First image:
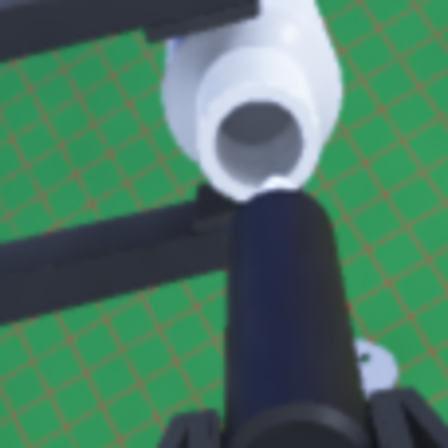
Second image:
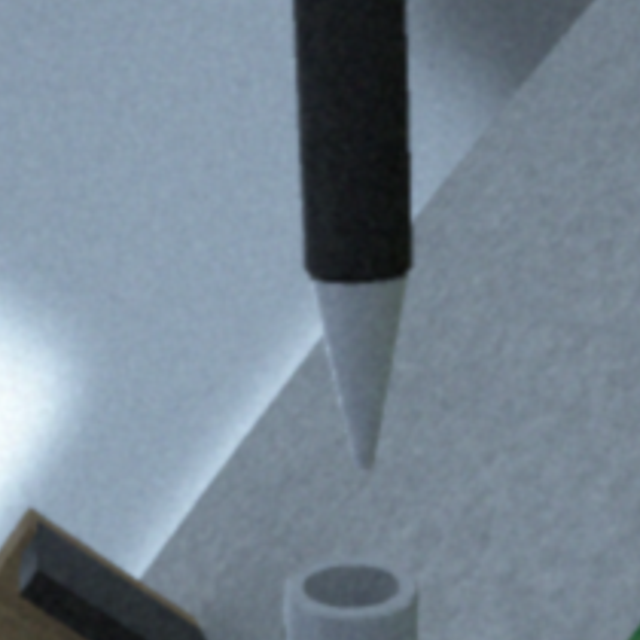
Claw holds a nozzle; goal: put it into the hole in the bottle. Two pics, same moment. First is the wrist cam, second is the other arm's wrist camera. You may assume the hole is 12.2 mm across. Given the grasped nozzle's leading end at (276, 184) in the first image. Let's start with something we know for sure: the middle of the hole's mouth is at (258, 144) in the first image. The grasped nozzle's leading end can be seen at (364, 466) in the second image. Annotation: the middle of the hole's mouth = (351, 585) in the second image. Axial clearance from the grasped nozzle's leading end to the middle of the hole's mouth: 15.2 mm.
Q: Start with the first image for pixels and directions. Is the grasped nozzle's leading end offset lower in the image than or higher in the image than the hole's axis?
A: lower
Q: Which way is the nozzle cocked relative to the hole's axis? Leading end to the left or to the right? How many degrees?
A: 1 degree right
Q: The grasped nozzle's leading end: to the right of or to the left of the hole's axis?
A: right
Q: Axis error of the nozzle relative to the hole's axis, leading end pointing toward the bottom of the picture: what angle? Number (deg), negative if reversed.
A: 1
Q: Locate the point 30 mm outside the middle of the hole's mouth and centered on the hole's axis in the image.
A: (267, 208)
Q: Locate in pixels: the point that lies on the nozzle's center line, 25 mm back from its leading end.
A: (280, 242)
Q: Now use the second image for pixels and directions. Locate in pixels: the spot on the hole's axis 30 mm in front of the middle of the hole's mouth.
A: (349, 348)
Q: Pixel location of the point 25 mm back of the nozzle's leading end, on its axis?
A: (358, 258)
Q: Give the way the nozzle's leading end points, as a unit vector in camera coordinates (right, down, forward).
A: [0.04, 0.89, 0.45]
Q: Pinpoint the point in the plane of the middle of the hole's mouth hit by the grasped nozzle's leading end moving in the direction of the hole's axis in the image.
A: (364, 580)
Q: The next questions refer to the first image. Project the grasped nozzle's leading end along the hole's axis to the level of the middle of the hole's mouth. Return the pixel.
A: (271, 153)
